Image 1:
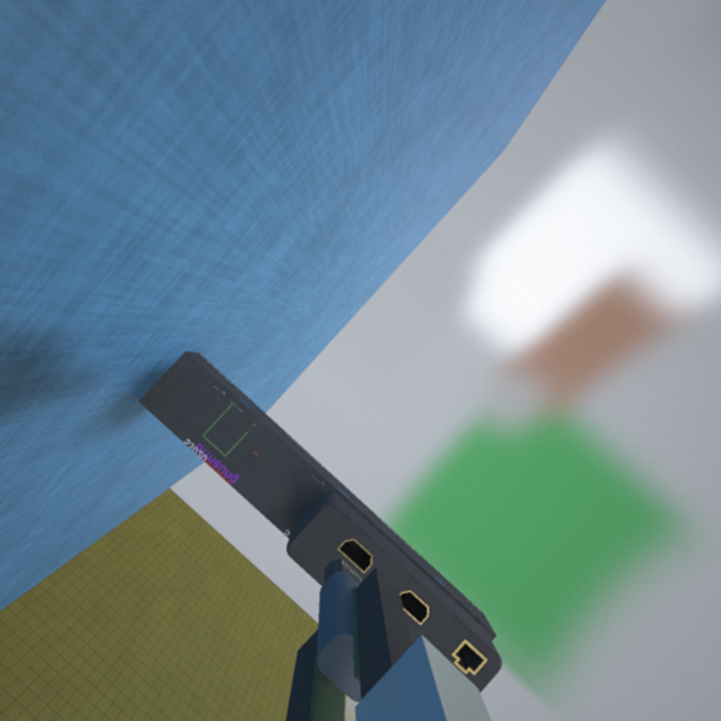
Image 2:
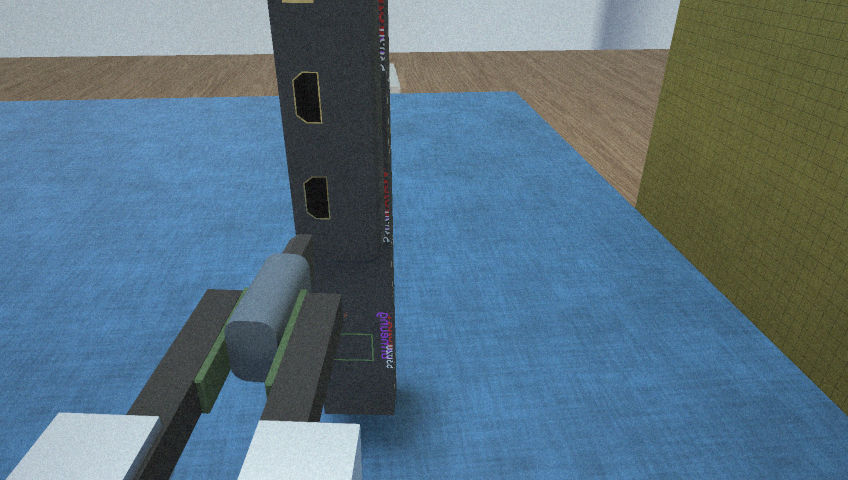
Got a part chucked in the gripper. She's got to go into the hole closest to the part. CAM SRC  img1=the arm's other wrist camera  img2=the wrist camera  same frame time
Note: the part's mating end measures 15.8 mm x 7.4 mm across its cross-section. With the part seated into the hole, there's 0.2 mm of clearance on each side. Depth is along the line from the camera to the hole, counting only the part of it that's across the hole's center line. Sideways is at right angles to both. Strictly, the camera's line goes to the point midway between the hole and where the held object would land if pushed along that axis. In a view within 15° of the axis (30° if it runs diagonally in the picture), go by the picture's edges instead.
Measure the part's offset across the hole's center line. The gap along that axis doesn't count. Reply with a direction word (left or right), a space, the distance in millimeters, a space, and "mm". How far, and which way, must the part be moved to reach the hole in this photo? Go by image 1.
right 5.4 mm

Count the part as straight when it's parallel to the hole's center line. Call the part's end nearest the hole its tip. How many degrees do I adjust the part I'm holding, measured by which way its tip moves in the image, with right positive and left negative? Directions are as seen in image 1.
2°

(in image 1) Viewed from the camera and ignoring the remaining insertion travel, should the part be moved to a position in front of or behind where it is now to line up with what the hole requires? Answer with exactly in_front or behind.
behind
